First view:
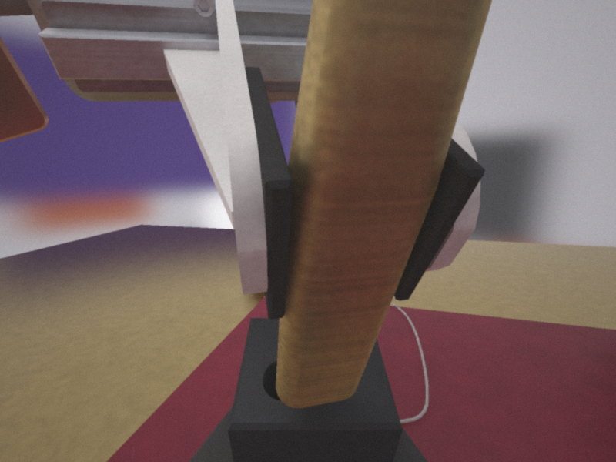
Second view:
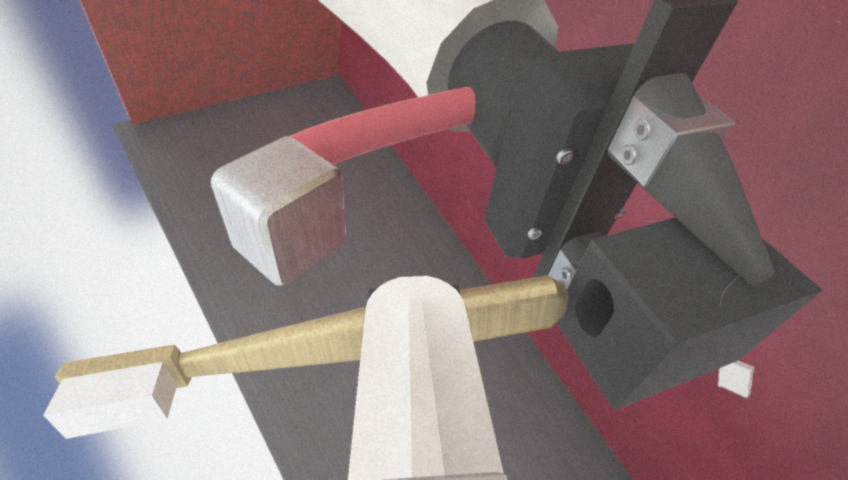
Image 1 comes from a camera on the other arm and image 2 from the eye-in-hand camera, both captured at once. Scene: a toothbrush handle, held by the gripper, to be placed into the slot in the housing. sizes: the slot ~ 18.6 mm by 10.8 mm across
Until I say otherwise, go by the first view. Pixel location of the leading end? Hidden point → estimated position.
(315, 391)

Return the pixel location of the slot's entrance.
(303, 378)

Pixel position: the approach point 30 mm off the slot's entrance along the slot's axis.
(305, 270)

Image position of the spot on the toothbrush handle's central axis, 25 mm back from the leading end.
(332, 314)

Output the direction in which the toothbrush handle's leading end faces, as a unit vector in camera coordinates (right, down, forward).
[-0.08, 0.79, 0.61]

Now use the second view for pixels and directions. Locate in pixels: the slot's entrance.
(593, 308)

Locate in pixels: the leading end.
(562, 299)

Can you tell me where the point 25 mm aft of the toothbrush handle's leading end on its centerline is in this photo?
(471, 315)

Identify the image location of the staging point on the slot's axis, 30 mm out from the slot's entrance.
(489, 341)

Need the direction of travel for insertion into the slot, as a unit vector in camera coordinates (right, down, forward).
[0.93, -0.22, 0.29]

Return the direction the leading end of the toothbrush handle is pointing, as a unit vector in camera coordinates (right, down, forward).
[0.98, -0.15, 0.13]

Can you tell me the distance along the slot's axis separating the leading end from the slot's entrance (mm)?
4.6 mm

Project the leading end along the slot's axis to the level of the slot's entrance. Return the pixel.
(576, 295)

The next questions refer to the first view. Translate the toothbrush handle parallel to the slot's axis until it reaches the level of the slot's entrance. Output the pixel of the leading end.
(314, 405)

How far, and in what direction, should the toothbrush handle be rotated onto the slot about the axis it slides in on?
12 degrees clockwise

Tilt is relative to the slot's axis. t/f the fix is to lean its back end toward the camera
false

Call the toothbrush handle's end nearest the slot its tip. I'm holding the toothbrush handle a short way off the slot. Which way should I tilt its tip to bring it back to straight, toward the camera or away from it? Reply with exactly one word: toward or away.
toward

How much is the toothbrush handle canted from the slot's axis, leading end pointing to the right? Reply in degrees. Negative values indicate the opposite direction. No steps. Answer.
-4

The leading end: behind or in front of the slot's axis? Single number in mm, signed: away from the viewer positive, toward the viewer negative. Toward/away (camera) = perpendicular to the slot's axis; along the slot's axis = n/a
-6.1

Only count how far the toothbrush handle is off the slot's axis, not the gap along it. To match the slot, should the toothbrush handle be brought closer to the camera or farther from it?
Farther

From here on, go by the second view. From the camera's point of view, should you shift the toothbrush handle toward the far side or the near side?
The near side

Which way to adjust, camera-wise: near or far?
Near.
